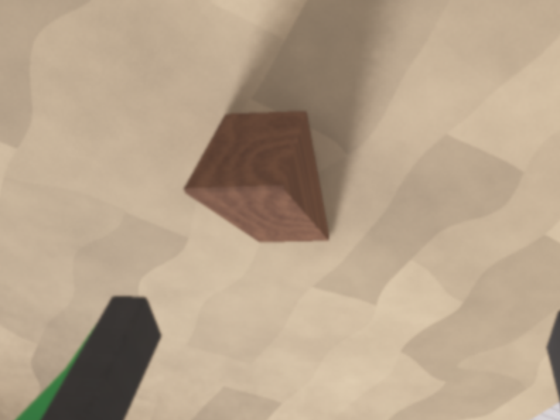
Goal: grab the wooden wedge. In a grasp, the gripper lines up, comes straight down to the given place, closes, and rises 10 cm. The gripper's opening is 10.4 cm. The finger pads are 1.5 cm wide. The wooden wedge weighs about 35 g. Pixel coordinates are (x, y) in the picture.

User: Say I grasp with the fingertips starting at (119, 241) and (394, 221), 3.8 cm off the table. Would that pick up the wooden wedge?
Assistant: No.
